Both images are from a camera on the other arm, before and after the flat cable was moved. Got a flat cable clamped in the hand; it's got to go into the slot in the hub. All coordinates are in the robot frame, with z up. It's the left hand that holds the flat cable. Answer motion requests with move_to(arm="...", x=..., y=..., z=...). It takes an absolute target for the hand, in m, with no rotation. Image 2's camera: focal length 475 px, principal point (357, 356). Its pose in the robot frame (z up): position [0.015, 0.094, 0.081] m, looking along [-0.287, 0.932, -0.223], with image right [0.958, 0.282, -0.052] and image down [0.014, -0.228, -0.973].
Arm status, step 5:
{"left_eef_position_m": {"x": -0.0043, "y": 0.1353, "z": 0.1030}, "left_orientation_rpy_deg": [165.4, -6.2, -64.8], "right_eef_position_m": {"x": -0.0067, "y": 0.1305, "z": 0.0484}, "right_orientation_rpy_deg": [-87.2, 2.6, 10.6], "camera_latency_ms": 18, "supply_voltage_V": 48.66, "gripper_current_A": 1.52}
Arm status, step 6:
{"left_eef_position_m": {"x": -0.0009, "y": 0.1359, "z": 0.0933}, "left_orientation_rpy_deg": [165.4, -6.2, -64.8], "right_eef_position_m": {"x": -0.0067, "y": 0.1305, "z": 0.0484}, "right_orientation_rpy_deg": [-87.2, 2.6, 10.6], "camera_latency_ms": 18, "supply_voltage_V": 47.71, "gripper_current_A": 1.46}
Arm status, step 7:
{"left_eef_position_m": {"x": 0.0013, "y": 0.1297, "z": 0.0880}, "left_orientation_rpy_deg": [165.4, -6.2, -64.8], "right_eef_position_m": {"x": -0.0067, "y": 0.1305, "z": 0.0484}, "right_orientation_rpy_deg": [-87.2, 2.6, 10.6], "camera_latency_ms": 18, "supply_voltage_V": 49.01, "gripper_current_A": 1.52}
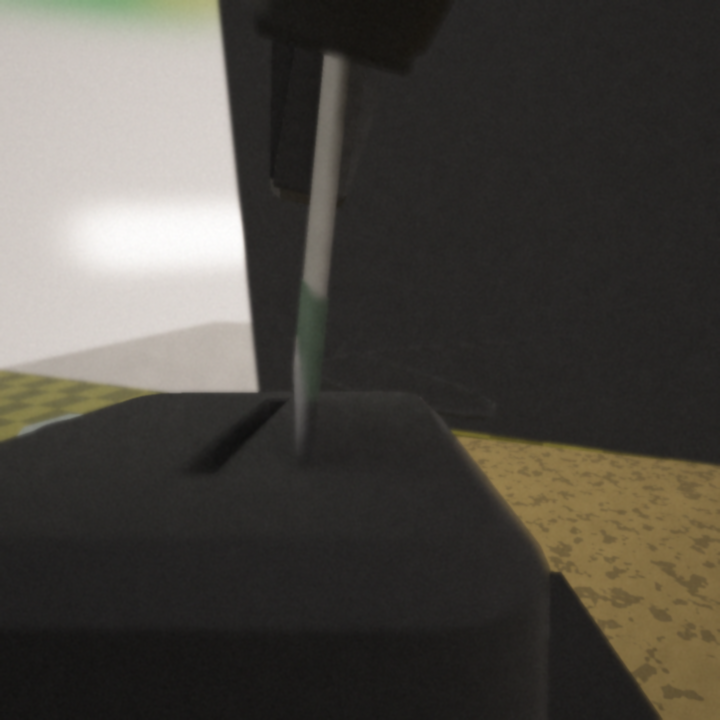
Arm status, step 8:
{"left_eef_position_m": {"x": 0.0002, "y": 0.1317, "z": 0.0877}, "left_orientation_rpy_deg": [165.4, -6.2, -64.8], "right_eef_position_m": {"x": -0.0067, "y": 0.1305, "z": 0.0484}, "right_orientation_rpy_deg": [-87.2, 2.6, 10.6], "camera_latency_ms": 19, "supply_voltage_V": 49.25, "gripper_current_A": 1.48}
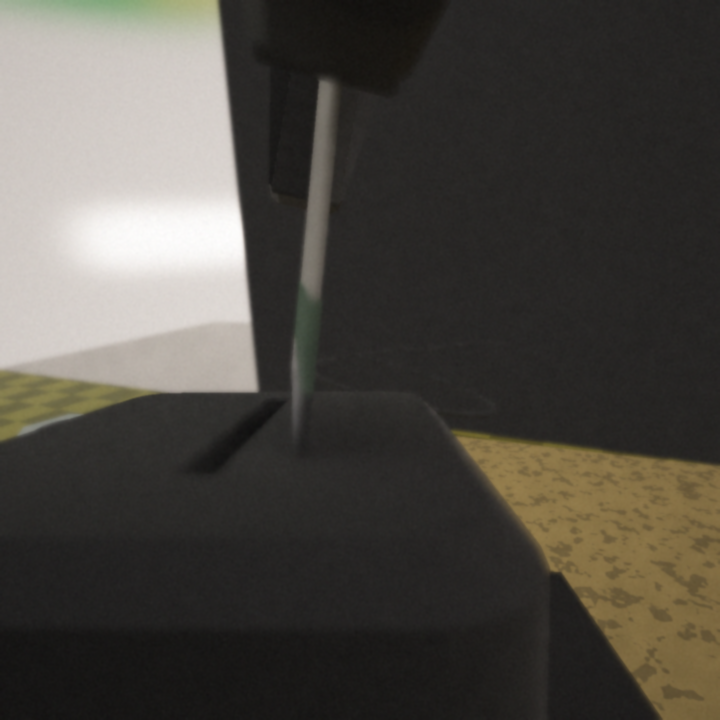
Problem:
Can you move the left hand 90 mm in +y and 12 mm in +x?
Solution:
move_to(arm="left", x=0.0122, y=0.2217, z=0.0877)

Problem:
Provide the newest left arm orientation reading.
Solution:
[165.4, -6.2, -64.8]
